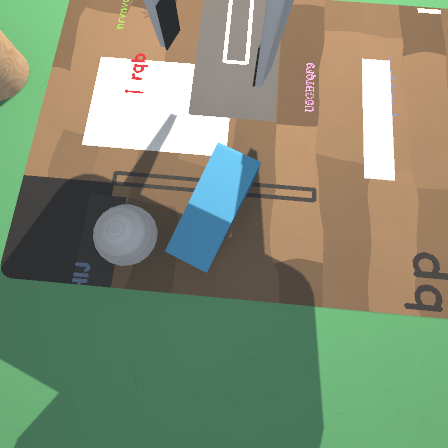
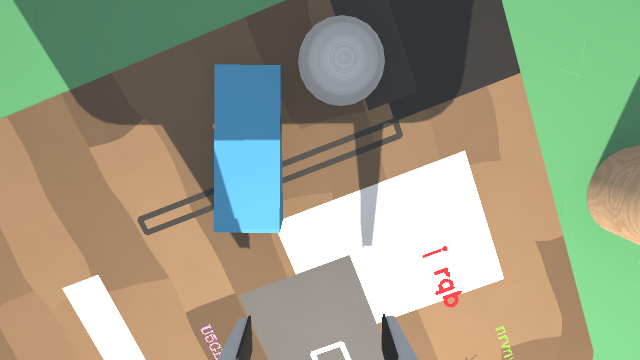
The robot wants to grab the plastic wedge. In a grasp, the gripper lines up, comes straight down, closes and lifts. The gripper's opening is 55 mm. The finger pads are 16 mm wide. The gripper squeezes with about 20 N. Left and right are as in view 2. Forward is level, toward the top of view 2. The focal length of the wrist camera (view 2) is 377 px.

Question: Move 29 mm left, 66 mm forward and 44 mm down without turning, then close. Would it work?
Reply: Yes
